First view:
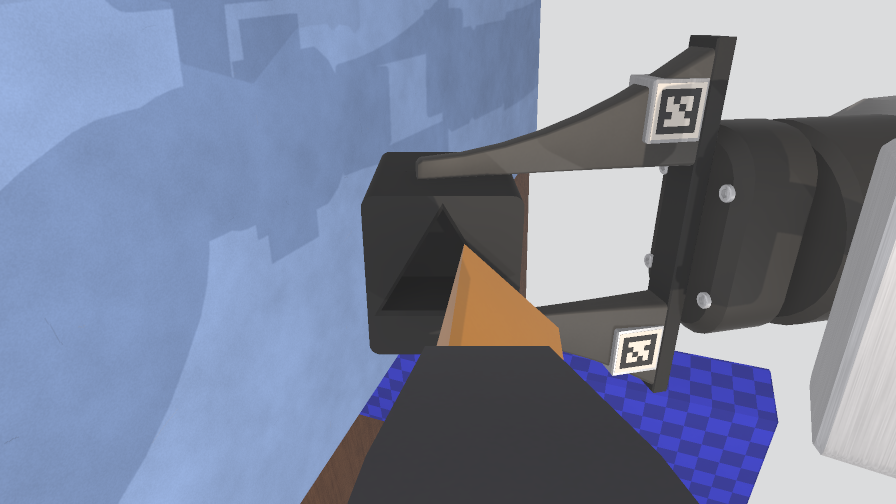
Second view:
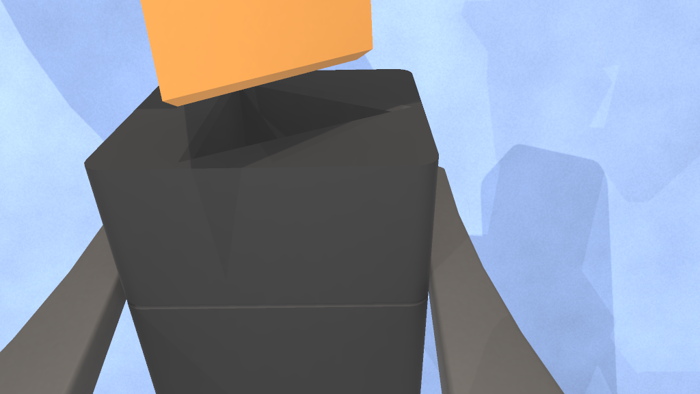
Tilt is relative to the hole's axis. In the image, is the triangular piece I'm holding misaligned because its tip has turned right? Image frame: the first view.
Yes
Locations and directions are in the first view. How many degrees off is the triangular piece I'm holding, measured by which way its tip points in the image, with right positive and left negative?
5.9°
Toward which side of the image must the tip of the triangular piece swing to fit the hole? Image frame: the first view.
Left
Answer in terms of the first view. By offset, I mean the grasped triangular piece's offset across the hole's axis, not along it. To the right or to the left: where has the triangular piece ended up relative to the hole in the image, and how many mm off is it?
To the right, 10.3 mm
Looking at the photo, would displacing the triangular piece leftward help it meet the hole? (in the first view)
Yes
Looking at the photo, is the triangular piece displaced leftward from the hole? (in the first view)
No
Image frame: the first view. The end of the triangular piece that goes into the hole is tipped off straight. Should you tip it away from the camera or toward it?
away
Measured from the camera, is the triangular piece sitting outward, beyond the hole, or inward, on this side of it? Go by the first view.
Outward
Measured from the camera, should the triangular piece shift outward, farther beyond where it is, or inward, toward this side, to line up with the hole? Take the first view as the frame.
Inward
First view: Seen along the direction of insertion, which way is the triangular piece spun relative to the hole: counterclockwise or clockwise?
It's spun counterclockwise.
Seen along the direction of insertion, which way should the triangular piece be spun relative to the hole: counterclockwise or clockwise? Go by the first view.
It should be spun clockwise.
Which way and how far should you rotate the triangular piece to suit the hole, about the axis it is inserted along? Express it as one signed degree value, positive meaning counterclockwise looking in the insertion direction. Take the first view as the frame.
-17.1°
